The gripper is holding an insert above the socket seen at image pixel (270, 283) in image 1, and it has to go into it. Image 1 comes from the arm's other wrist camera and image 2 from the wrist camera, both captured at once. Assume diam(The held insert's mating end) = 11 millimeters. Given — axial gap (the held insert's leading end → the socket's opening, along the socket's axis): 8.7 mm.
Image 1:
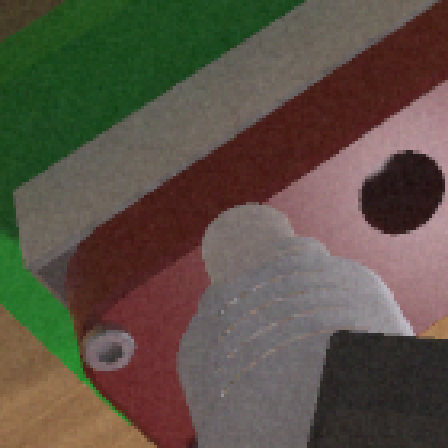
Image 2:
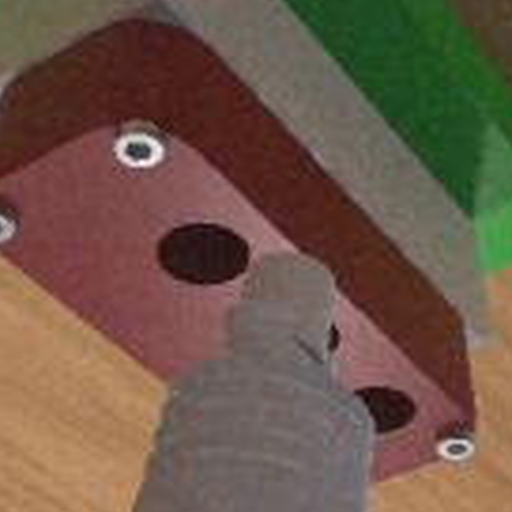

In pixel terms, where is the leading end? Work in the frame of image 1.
(246, 240)
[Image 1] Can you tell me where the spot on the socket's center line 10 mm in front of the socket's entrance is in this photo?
(291, 322)
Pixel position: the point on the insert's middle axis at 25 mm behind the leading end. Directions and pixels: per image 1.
(306, 380)
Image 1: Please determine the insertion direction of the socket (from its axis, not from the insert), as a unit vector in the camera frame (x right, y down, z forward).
[-0.42, -0.46, 0.78]
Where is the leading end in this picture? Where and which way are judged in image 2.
(291, 279)
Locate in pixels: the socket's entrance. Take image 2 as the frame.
(203, 255)
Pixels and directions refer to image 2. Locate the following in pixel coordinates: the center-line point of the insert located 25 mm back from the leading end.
(259, 464)
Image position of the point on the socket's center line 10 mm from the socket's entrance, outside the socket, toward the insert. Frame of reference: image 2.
(199, 317)
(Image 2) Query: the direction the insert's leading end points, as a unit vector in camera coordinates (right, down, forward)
[0.15, -0.68, 0.72]
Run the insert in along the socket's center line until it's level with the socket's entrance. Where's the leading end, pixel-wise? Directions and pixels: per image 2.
(291, 225)
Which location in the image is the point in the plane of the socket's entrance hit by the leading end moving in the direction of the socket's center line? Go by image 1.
(229, 209)
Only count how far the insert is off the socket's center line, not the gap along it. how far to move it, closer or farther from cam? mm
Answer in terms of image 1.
farther, 12.7 mm
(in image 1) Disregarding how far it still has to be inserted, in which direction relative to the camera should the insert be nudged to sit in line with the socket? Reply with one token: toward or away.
away
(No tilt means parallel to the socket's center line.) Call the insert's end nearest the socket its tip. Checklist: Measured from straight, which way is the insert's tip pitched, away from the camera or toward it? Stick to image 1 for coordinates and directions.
The tip is pitched 7° toward the camera.
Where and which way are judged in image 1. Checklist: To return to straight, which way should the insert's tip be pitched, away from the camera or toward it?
The tip should be pitched 7° away from the camera.
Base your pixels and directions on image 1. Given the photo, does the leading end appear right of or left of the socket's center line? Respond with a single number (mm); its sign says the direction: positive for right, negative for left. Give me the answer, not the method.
0.0
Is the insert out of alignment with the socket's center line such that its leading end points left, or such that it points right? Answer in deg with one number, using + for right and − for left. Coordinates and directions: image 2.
8
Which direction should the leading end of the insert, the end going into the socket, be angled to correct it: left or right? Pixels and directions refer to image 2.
left
